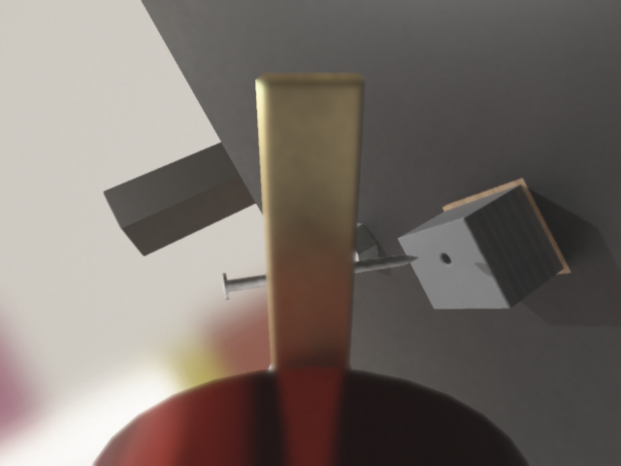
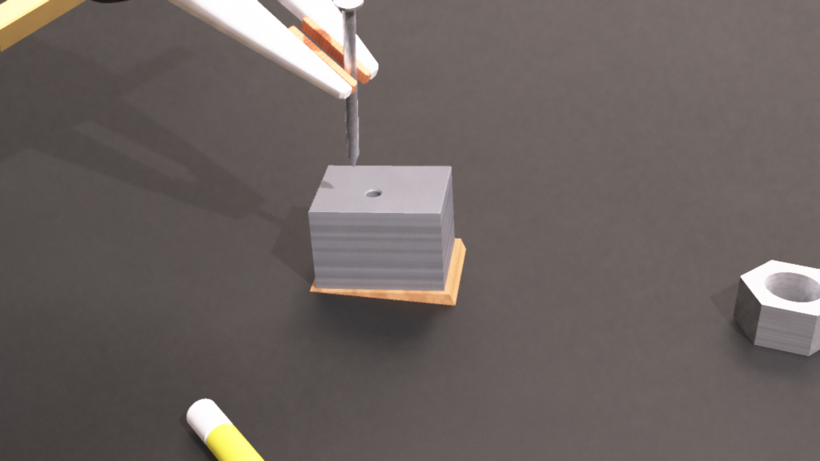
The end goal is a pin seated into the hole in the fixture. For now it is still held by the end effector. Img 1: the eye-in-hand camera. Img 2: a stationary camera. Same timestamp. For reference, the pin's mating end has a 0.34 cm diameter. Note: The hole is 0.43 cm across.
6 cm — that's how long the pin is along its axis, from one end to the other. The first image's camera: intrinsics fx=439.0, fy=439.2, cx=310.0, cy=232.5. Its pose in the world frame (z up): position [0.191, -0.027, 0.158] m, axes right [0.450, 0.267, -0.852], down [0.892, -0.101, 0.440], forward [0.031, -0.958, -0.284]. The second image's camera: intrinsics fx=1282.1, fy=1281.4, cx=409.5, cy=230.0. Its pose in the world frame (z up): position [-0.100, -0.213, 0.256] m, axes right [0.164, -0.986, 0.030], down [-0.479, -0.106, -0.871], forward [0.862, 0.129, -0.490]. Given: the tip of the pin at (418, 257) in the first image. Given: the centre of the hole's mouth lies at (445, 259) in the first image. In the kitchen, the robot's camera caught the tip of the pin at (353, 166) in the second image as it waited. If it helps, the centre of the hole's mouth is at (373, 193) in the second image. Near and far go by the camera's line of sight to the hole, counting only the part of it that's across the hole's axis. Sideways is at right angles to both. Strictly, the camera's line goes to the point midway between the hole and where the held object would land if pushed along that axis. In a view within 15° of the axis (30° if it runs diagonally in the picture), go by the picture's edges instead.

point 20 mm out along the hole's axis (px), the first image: (399, 288)
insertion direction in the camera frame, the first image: [0.83, -0.43, 0.37]
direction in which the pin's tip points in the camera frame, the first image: [0.96, -0.12, 0.24]
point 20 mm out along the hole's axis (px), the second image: (368, 130)
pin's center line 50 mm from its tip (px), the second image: (349, 28)
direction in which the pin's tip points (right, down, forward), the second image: [-0.01, 0.66, 0.75]
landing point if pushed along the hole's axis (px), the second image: (356, 202)
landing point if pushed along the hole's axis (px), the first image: (444, 241)
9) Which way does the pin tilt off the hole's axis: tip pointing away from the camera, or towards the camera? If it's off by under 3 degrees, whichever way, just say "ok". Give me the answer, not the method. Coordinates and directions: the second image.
away
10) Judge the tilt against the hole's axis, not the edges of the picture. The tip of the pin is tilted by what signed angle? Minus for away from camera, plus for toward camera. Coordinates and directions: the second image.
-21°
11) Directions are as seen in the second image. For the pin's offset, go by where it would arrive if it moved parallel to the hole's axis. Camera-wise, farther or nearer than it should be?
Nearer
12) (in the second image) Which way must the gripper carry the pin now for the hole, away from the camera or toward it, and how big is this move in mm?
Away from the camera, 5.0 mm.
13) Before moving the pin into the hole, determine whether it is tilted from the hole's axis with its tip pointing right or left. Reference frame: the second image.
left
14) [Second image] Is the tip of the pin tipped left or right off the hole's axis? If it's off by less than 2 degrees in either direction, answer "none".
left
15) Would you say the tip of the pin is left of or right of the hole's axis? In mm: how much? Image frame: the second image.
left, 5.0 mm
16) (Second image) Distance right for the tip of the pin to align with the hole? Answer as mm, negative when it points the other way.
5.0
